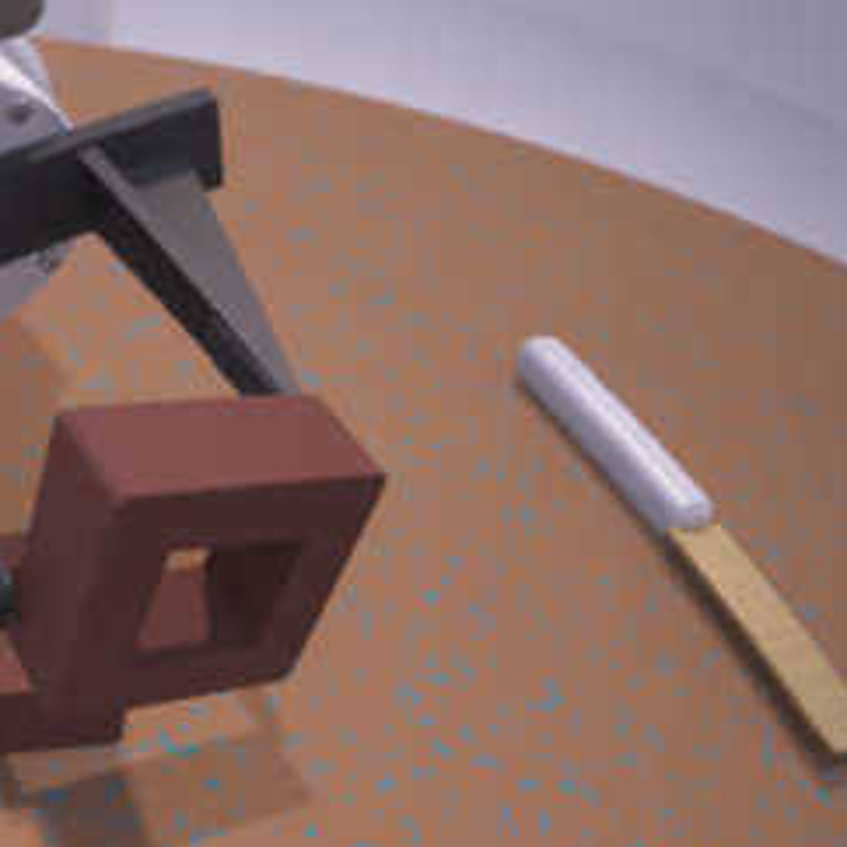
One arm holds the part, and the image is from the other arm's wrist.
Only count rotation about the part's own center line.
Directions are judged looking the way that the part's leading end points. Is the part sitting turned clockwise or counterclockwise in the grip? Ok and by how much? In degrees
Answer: 21 degrees counterclockwise
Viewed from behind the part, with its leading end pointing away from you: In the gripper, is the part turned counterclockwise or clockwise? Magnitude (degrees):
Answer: 21 degrees counterclockwise
